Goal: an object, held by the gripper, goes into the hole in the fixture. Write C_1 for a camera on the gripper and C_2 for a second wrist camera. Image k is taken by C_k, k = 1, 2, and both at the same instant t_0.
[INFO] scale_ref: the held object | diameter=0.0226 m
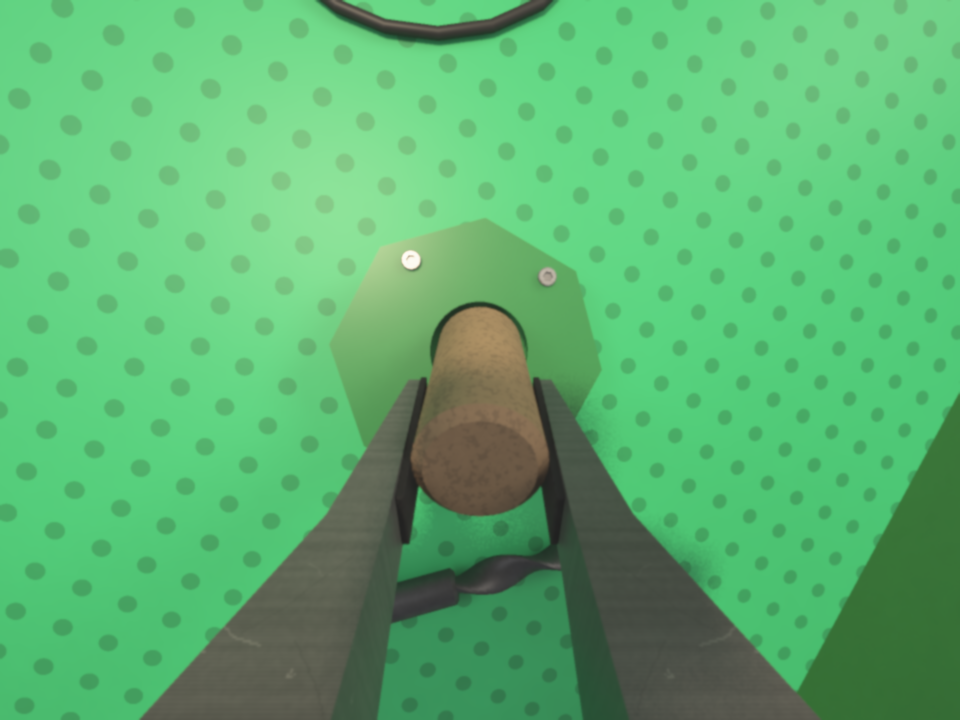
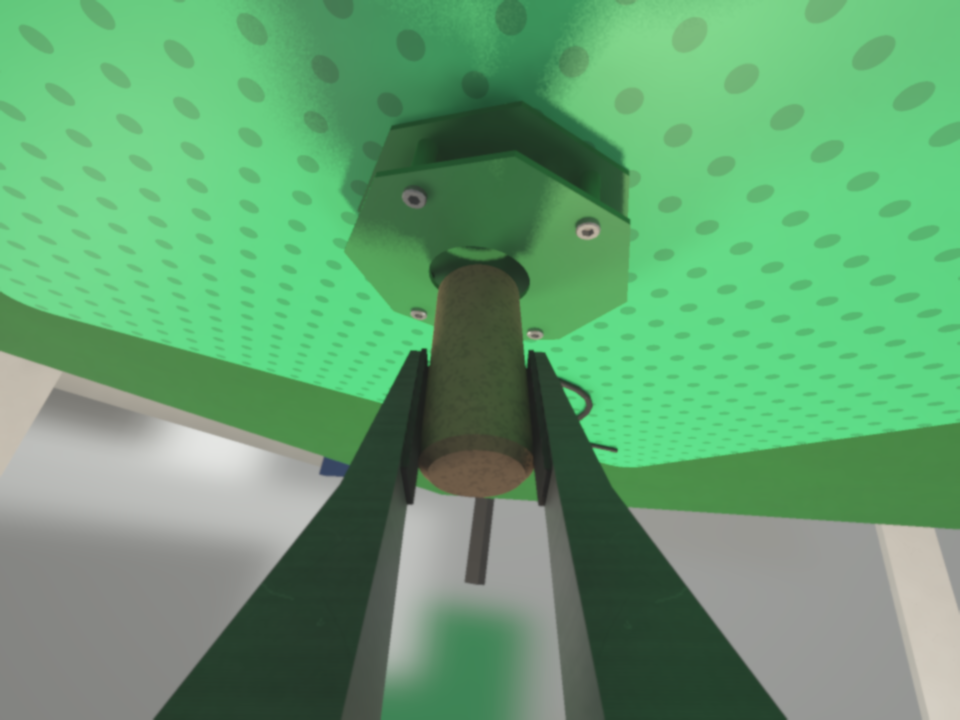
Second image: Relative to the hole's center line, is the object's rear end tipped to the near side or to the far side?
near side
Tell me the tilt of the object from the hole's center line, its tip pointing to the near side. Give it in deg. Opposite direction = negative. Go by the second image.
-19
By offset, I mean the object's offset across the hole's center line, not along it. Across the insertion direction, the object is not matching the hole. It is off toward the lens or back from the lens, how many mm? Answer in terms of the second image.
Back from the lens, 2 mm.
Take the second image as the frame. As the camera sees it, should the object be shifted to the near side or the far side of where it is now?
the near side
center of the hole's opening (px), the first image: (479, 351)
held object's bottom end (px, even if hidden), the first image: (480, 344)
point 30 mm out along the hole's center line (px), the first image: (496, 360)
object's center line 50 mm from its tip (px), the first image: (480, 451)
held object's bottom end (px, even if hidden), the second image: (478, 294)
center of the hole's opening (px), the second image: (479, 280)
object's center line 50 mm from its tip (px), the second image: (476, 450)
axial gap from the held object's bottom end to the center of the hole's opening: 3 mm
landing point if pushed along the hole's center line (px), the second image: (479, 284)
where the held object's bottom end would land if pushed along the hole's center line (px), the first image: (478, 343)
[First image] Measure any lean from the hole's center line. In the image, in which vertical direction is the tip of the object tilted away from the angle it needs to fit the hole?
Up
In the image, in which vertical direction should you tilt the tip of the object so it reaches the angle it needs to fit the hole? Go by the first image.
Down
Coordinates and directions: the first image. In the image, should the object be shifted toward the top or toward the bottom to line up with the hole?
Toward the bottom
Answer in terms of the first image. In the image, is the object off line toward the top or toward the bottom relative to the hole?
Toward the top
